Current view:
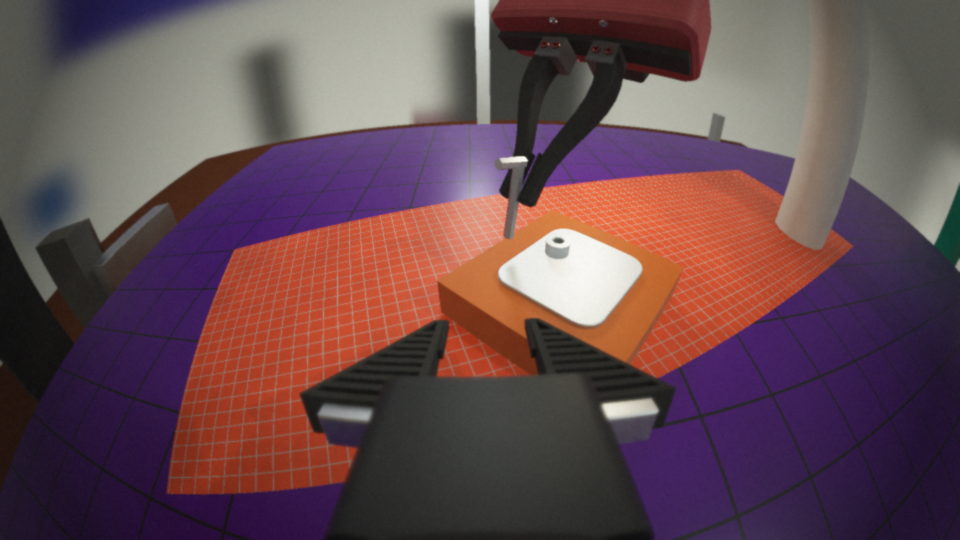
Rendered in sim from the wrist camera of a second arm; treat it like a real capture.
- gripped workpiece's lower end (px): (508, 237)
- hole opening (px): (558, 240)
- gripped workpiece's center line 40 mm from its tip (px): (518, 171)
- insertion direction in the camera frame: [0.02, 0.79, 0.61]
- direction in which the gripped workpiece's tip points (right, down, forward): [-0.10, 0.85, 0.51]
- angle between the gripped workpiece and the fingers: 30 degrees

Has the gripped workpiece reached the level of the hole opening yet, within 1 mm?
yes
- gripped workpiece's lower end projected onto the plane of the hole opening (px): (508, 238)
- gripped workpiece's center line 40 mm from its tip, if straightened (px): (509, 173)

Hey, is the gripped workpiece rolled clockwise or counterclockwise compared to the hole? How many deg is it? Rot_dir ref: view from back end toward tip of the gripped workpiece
Can't tell exactly from this view: probably between 14 degrees clockwise and 27 degrees counterclockwise. I'd look again from closer, or from another side.

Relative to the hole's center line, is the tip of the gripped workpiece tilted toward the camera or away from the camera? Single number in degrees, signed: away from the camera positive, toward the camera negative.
-8

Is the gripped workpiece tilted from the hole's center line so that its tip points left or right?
left

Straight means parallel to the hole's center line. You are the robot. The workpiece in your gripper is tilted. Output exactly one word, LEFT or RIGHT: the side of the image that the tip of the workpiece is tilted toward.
LEFT
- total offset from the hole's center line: 3.0 cm
